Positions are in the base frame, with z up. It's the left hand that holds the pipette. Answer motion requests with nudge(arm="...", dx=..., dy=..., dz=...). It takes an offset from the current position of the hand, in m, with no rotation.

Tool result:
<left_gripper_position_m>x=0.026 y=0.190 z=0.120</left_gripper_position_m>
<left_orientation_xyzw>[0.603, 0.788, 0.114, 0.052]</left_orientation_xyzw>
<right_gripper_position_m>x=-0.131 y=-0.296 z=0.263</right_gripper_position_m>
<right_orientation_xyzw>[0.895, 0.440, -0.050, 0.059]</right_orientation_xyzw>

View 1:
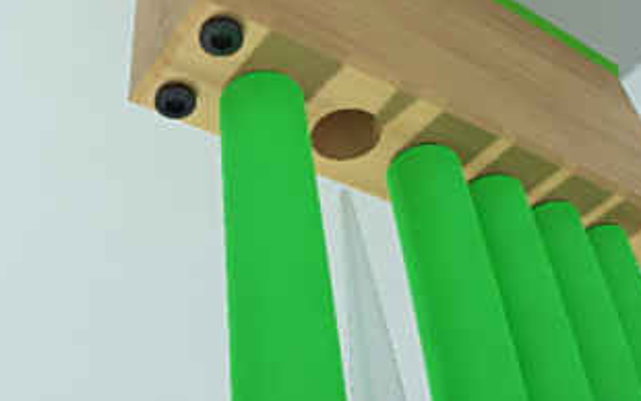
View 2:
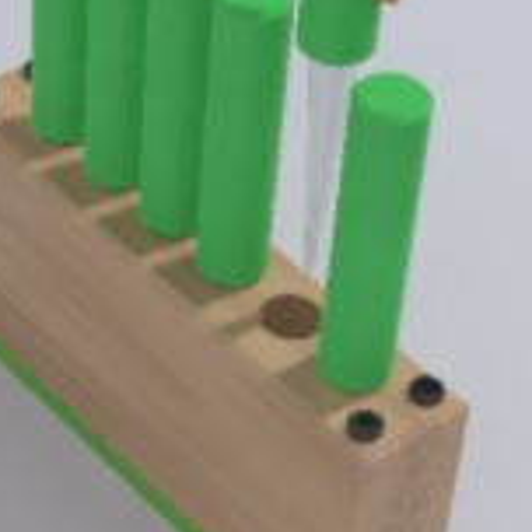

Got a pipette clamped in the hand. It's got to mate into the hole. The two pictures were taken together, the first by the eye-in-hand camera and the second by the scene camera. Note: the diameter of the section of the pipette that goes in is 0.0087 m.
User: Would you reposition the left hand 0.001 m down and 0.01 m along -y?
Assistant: nudge(arm="left", dx=0.000, dy=-0.010, dz=-0.001)
